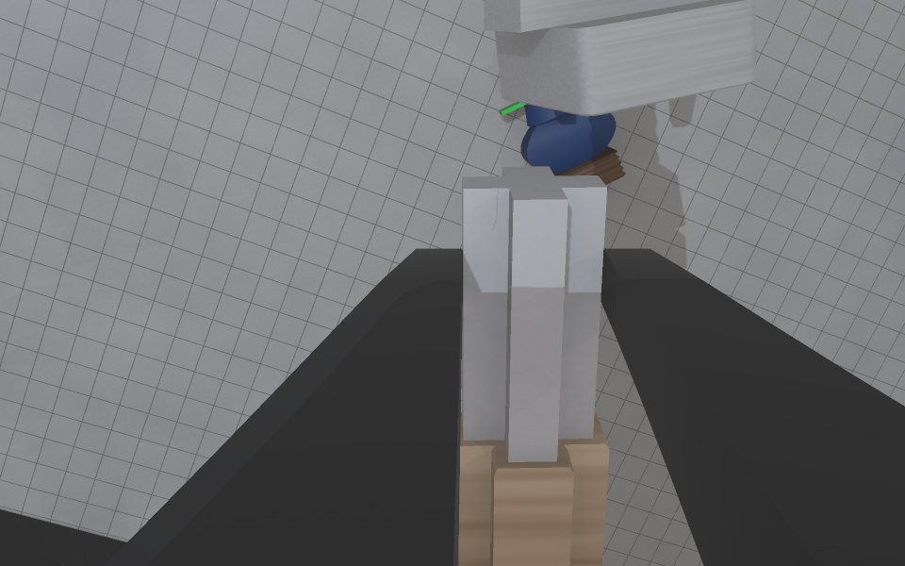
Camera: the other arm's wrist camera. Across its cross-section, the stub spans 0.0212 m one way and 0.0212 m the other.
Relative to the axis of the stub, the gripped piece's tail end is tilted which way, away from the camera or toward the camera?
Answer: toward
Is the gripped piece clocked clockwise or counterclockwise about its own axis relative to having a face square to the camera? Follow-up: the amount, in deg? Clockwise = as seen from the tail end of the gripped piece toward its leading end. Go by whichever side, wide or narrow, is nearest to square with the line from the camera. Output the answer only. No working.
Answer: counterclockwise, 32°
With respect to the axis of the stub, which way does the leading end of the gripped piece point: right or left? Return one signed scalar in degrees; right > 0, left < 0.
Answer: 7
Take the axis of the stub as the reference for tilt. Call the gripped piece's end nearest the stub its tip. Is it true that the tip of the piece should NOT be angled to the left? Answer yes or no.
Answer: no
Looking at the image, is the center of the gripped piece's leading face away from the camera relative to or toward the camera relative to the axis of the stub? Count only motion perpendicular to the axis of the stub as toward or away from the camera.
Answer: away
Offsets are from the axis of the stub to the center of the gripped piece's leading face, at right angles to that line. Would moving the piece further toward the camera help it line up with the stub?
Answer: Yes
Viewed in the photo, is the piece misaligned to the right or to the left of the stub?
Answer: Right
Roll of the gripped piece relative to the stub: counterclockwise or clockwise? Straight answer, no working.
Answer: counterclockwise
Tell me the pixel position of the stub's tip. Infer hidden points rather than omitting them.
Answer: (532, 181)
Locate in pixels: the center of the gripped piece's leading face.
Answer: (621, 90)
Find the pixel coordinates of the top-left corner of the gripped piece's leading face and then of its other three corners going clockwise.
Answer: (497, 98), (647, 68), (762, 81), (588, 118)
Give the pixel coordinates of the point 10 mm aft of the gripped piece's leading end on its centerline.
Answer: (618, 31)
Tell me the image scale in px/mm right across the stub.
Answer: 6.7
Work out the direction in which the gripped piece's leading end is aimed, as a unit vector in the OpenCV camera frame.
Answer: [0.13, 0.93, 0.35]
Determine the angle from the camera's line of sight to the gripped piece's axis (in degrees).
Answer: 81°
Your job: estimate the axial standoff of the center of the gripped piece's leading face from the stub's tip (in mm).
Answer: 10.0 mm
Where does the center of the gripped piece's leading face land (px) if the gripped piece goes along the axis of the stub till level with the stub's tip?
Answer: (618, 146)
